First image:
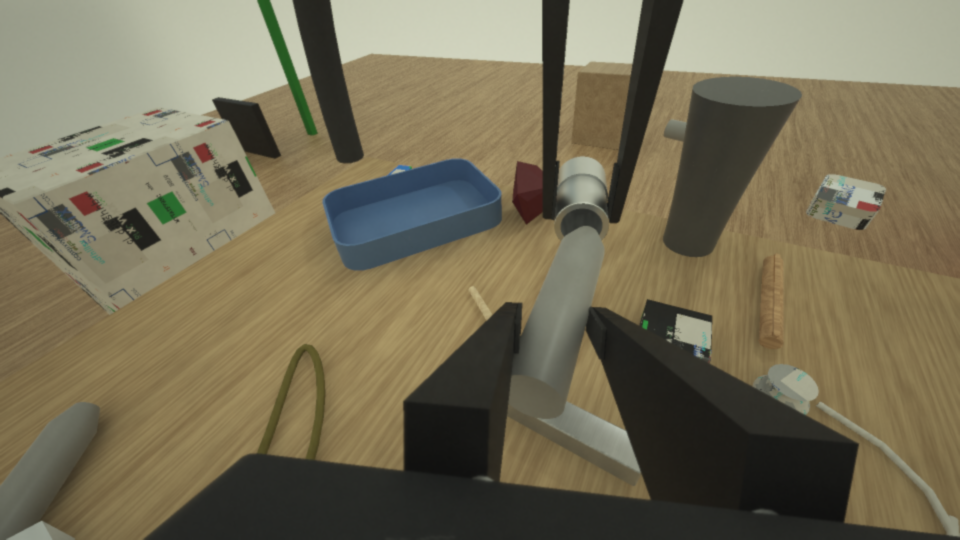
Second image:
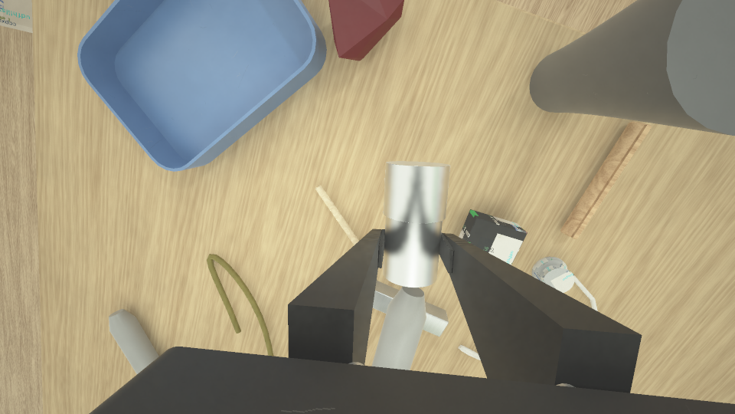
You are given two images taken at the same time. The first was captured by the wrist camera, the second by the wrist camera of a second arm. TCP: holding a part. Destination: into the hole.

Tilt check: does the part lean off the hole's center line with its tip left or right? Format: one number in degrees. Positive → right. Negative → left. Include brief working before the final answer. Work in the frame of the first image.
Tip at (586, 236)
50 mm back along its center line: (568, 289)
If it were straight, that would be at (588, 292)
The difference has a component of 20.0 px left
At about 2.13 px/mm, that's 20.0 / 2.13 = 9.4 mm
Its tail end leans asin(9.4 / 50) = 11° that way, so its tip points right
Final answer: +11
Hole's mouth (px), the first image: (581, 226)
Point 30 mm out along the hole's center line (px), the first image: (581, 255)
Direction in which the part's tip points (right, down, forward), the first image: [0.38, -0.58, 0.72]
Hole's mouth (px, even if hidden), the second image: (409, 274)
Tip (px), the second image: (413, 290)
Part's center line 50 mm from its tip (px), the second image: (393, 357)
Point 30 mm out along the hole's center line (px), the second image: (406, 318)
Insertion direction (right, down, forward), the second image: [0.03, -0.97, -0.22]
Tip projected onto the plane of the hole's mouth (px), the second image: (414, 275)
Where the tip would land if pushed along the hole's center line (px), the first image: (586, 227)
